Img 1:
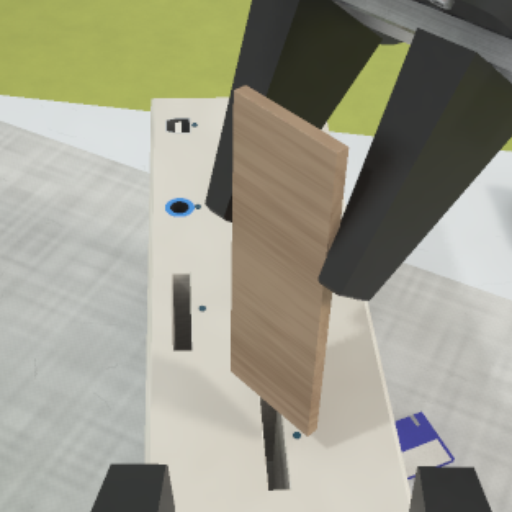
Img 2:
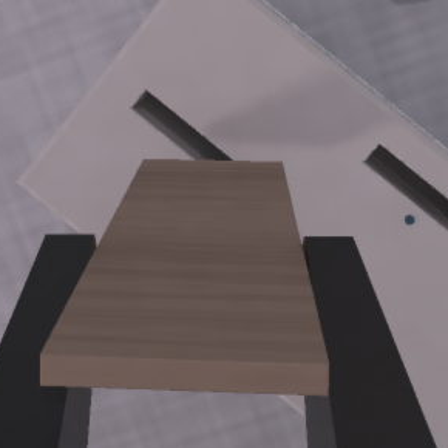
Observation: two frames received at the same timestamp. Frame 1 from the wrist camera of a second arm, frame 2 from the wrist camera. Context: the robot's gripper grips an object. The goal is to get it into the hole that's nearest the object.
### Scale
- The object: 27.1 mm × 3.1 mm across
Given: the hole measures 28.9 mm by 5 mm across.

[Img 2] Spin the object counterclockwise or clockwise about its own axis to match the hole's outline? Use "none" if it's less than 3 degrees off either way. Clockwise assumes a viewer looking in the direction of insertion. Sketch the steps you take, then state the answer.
Across its tip, its midline runs from (143,166) to (282,169)
Matched to the hole, that would run from (158,124) to (266,210)
So it's rolled about 38° counterclockwise
Final answer: Clockwise

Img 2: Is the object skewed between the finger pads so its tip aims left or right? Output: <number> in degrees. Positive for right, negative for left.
3

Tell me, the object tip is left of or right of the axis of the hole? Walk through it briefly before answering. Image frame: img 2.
Tip at (212,167), hole at (193,143)
Gap along the axis ≈ 7.4 mm
Pushed straight in, it lands at (215,159)
Its miss has a component of 21.6 px right
Scale that way ≈ 4.88 px/mm
Offset = 21.6 / 4.88 = 4.4 mm
Final answer: Right

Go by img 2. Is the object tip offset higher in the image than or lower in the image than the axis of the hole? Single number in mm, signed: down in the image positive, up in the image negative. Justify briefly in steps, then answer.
Tip at (212,167), hole at (193,143)
Gap along the axis ≈ 7.4 mm
Pushed straight in, it lands at (215,159)
Its miss has a component of 15.8 px down in the image
Scale that way ≈ 4.82 px/mm
Offset = 15.8 / 4.82 = 3.3 mm
Final answer: 3.3

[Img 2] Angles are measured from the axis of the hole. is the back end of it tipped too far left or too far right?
right

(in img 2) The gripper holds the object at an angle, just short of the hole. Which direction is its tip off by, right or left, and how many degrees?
Left, 2 degrees

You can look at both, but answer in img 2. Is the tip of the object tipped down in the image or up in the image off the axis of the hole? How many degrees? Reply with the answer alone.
Up, 1 degree

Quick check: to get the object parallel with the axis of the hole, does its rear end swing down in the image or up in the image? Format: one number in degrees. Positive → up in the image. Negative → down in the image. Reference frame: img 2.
1
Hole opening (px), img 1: (273,437)
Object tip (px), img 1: (272,400)
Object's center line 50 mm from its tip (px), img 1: (281,241)
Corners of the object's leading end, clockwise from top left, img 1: (230,371), (239,365), (316,430), (307,437)
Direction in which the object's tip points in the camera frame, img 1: [-0.05, 0.75, 0.66]
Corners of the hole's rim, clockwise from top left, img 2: (146,89), (256,179), (240,197), (131,108)
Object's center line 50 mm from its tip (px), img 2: (199,261)
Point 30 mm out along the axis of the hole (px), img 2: (177,178)
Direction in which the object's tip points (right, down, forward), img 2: [0.05, -0.11, 0.99]
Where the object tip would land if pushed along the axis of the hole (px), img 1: (271,418)

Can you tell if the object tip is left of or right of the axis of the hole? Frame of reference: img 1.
Left
